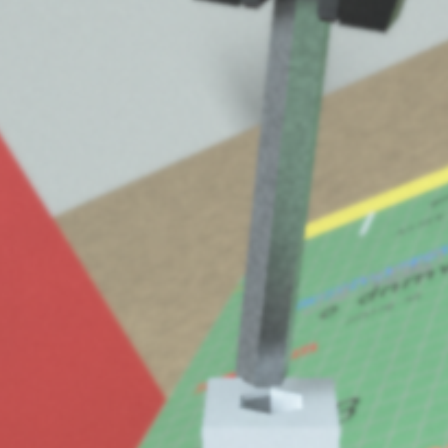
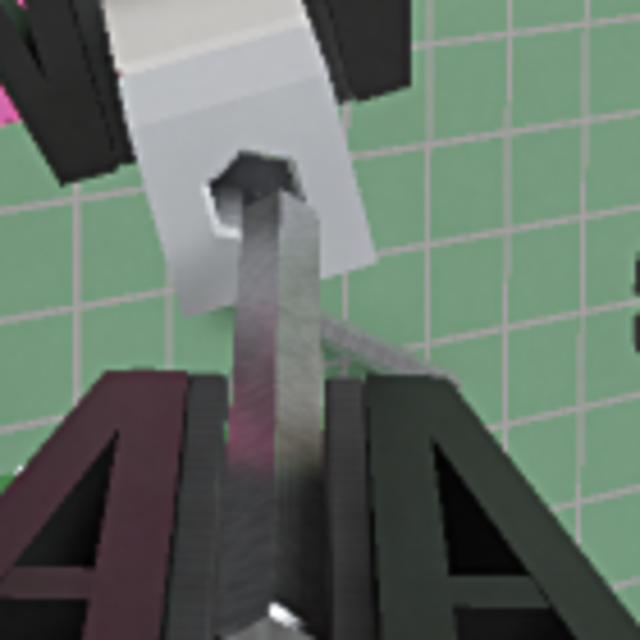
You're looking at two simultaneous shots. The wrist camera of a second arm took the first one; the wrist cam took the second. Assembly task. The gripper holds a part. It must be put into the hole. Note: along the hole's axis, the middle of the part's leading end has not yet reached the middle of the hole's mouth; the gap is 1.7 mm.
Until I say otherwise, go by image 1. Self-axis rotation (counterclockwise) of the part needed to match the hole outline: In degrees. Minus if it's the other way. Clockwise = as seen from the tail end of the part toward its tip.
15.5
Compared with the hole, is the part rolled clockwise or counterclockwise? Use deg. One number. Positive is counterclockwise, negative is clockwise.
-15.5
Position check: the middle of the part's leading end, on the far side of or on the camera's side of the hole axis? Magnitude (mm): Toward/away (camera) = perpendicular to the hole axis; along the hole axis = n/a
1.4 mm to the far side
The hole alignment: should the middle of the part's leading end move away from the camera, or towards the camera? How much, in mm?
1.4 mm towards
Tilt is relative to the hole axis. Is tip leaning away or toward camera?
away
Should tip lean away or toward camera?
toward
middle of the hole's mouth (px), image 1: (270, 401)
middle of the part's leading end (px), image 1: (261, 376)
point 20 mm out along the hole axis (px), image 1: (270, 168)
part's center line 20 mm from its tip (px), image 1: (286, 157)
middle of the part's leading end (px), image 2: (279, 230)
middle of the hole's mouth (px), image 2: (254, 196)
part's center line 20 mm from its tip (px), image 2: (276, 366)
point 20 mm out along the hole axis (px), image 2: (308, 384)
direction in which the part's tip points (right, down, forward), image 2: [-0.01, -0.15, 0.99]
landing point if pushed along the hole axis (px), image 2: (275, 215)
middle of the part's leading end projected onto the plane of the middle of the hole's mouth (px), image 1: (261, 395)
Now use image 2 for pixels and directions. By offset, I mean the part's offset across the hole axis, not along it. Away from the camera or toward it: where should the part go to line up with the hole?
Toward it
